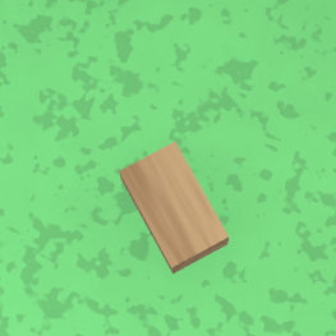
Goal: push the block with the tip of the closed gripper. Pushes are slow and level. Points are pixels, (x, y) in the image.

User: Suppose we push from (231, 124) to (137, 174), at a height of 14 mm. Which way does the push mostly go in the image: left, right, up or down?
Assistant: left

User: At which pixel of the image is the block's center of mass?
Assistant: (174, 208)

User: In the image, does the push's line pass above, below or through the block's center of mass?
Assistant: Above it

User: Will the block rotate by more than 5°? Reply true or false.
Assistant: true
